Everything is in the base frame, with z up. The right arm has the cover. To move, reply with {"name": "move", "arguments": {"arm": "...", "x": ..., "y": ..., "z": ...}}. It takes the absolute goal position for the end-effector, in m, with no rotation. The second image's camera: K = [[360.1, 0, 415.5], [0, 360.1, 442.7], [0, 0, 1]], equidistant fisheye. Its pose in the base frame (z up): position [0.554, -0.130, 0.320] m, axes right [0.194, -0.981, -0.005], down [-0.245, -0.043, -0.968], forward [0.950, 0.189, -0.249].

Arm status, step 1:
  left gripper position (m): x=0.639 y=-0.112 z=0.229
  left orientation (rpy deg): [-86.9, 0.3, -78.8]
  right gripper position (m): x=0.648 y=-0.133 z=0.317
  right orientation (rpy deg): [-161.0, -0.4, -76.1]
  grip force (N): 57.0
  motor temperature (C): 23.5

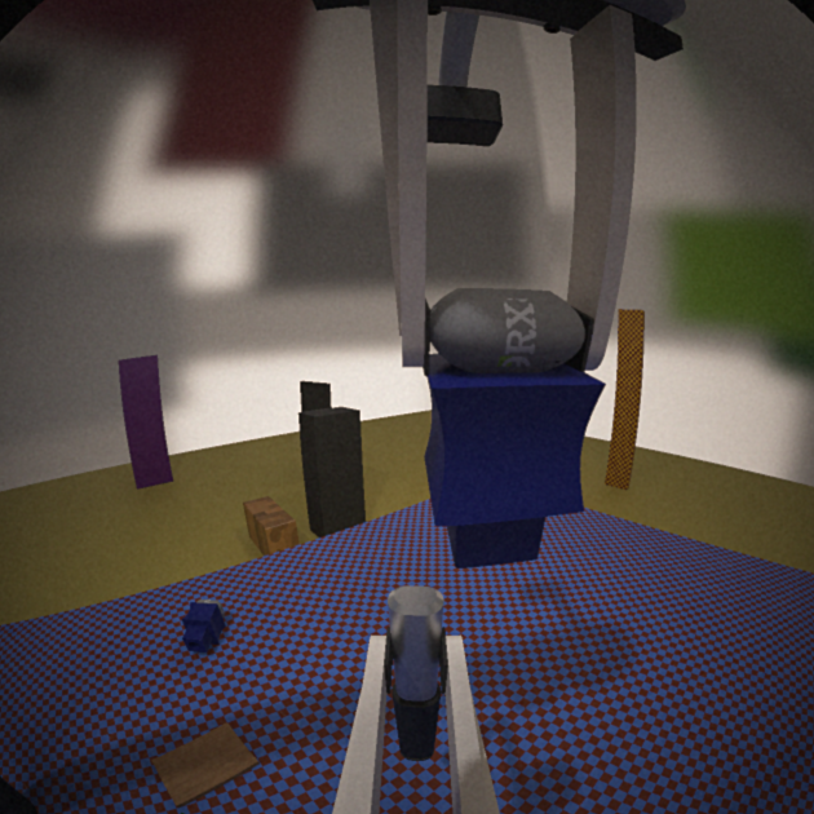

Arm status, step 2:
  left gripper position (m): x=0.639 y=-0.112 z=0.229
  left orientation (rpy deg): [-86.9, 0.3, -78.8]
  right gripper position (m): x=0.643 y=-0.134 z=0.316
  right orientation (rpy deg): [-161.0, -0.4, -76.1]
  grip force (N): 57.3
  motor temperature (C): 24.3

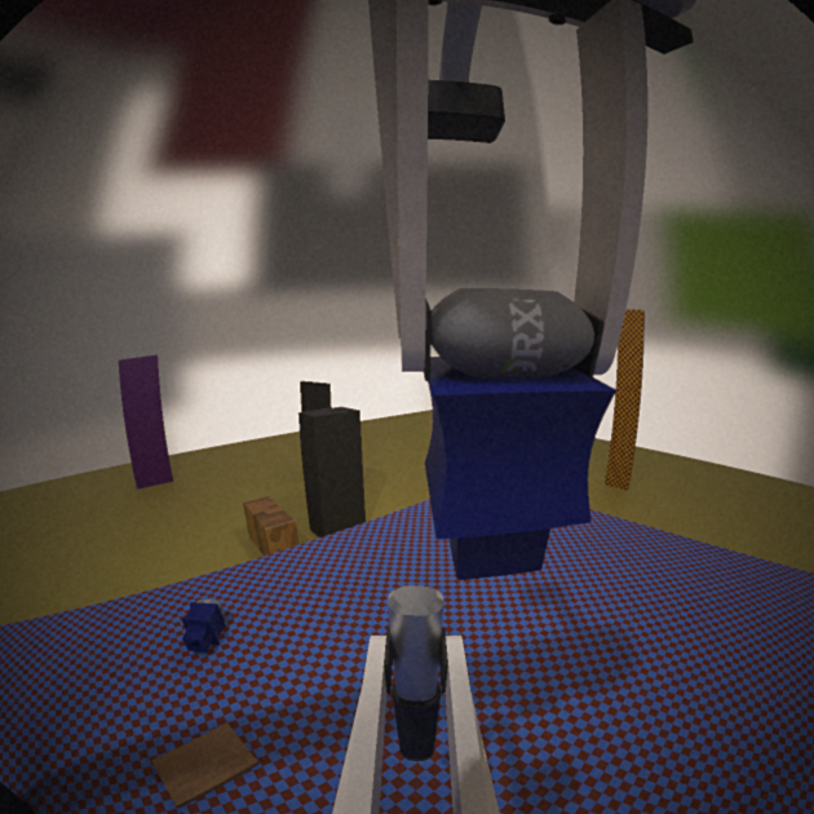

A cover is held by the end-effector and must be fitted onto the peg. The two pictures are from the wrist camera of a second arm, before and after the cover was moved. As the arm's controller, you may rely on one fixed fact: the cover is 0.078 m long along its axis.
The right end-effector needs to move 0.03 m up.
{"name": "move", "arguments": {"arm": "right", "x": 0.643, "y": -0.134, "z": 0.346}}
